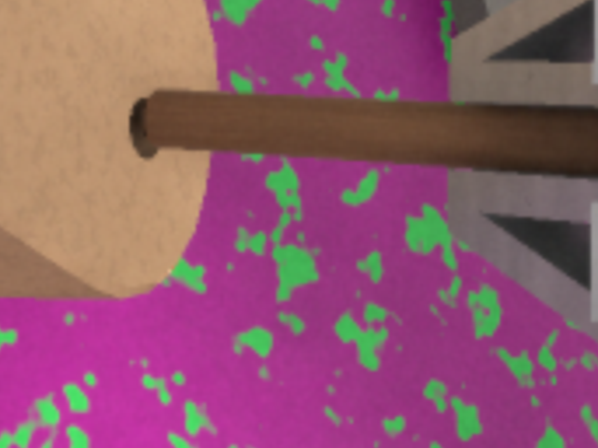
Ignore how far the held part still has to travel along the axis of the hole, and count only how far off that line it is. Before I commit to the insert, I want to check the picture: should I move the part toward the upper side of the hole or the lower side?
Move it toward the lower side in the picture.
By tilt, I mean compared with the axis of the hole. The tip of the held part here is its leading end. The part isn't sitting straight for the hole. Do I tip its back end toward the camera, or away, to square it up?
Toward
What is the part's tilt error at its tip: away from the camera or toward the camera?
The tip is off by 4° toward the camera.
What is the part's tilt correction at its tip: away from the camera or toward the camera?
The tip needs 4° away from the camera.
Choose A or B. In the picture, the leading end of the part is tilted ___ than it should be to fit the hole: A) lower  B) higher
B
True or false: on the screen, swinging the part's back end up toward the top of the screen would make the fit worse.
False
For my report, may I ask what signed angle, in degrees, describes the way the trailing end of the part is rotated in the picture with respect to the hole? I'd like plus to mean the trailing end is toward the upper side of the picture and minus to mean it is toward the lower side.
-6°
